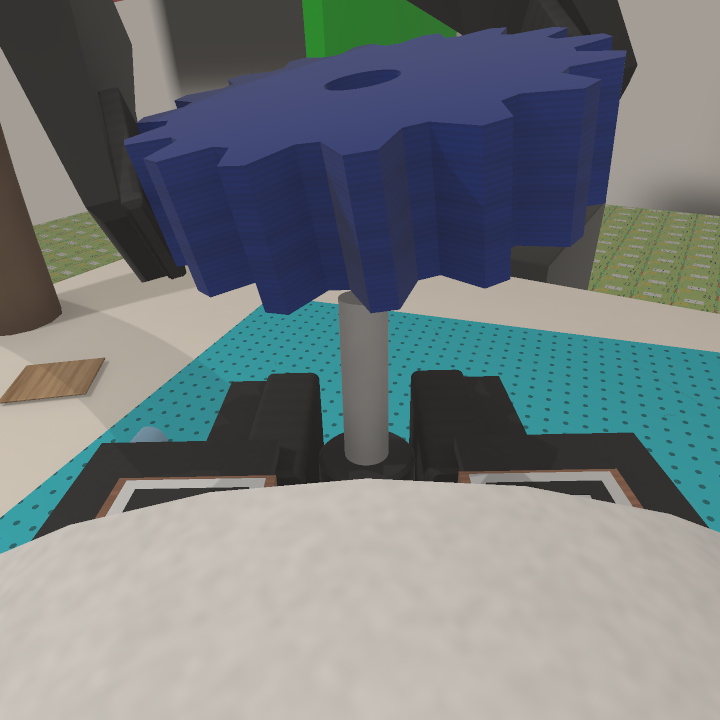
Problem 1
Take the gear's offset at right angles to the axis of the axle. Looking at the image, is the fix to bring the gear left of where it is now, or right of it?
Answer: The fix is to bring it left.
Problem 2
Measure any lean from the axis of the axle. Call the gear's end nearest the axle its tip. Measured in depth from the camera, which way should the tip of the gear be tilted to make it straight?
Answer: Toward the camera
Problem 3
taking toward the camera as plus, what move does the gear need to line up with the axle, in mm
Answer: -6.8 mm
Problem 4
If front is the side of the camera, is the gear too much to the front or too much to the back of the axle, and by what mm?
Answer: Too much to the front, 6.8 mm.
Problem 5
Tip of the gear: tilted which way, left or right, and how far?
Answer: 8° to the right
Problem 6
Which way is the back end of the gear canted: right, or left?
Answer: It's canted left.
